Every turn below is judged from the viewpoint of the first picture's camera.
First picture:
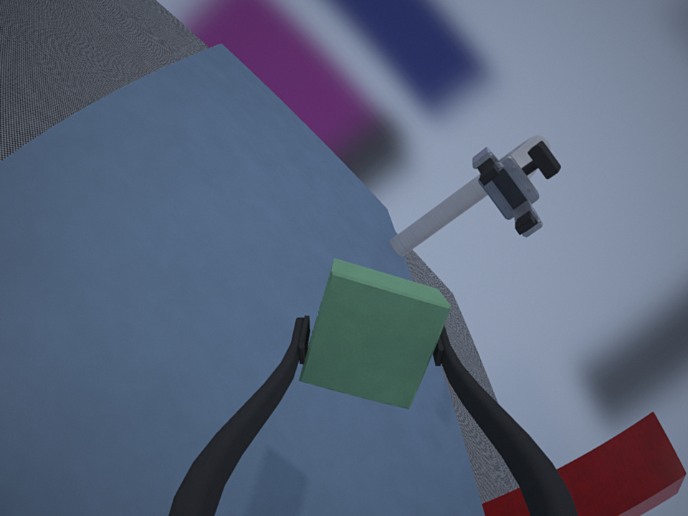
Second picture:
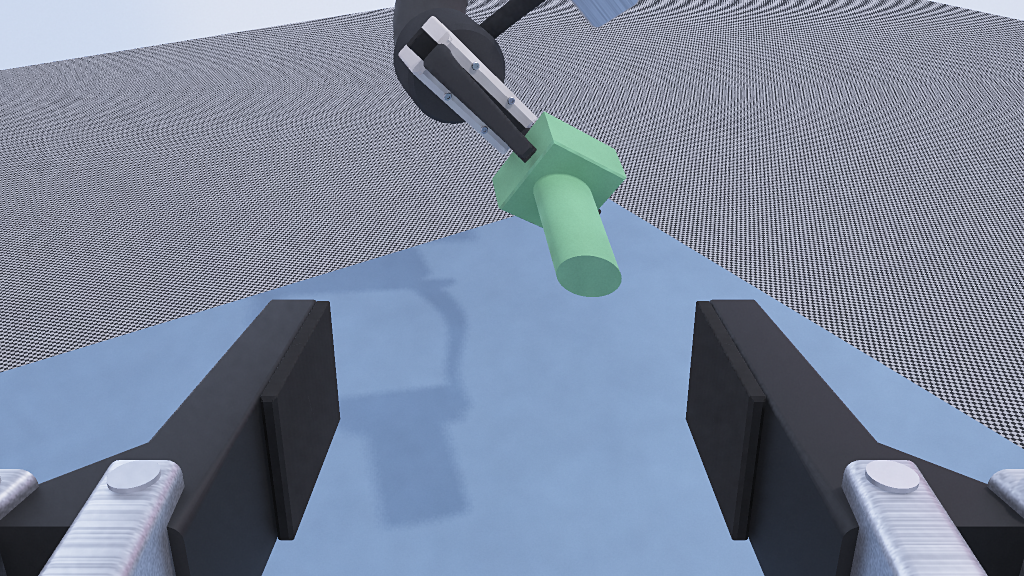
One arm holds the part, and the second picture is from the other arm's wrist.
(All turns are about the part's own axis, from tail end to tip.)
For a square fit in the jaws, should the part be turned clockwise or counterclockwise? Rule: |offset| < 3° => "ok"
counterclockwise
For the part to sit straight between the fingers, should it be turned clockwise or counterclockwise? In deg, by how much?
counterclockwise, 15.5°
